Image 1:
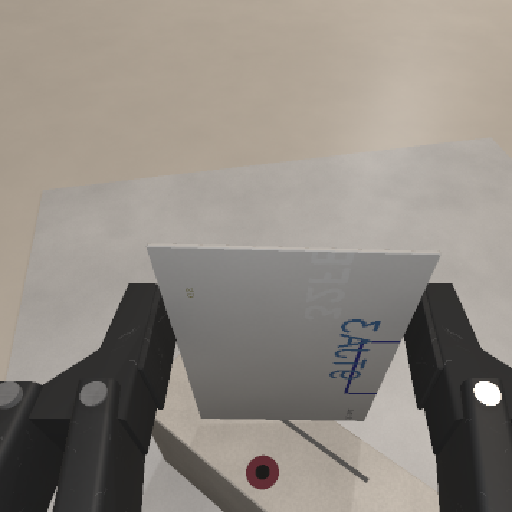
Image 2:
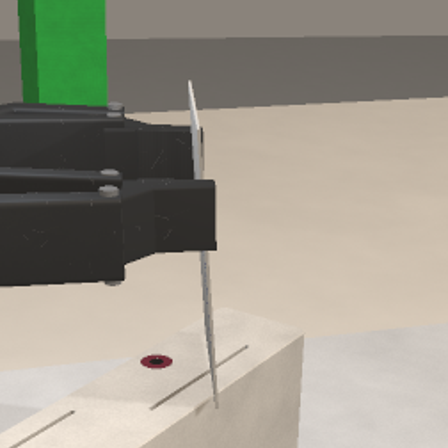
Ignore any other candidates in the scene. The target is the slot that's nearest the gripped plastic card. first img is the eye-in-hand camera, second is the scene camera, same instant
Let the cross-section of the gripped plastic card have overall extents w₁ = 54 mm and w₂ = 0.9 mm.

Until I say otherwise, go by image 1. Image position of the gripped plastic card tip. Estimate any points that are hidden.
(282,418)
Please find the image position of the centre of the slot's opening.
(296,428)
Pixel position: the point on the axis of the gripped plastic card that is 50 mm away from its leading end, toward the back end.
(288,344)
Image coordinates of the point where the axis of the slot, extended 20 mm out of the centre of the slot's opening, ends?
(297,400)
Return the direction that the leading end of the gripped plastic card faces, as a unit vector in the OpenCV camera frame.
[-0.04, 0.60, 0.80]
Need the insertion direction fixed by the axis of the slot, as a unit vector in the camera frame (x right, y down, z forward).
[-0.02, 0.66, 0.75]
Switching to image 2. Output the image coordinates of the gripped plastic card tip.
(211,367)
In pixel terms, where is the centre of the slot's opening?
(202,375)
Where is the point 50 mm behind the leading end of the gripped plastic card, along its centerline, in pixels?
(201,221)
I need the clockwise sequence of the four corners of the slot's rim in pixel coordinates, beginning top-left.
(149,407), (244,345), (248,347), (153,409)
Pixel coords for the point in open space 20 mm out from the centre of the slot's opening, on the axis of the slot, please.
(203,318)
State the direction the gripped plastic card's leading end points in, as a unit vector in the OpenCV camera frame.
[-0.03, 0.89, 0.46]
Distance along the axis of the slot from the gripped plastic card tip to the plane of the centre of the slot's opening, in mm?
1 mm
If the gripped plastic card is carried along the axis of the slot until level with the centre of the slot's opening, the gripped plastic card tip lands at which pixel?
(211,369)
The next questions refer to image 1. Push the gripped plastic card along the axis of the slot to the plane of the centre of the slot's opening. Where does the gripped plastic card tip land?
(282,419)
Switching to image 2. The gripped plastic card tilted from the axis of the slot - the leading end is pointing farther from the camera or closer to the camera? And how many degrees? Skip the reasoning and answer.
Farther, 1°
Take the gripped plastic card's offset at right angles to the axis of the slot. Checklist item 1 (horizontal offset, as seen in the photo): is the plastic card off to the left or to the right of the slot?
Right
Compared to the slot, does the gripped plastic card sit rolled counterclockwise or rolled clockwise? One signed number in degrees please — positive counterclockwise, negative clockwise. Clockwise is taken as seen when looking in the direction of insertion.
37
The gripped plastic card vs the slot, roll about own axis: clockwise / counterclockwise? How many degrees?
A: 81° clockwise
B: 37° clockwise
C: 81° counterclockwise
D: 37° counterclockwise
D
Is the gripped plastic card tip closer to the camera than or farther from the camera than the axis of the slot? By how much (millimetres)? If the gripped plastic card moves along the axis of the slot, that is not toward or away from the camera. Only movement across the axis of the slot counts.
Farther, 5 mm
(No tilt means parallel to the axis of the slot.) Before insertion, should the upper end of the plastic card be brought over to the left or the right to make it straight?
right
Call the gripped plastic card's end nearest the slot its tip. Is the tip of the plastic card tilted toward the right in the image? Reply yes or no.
yes
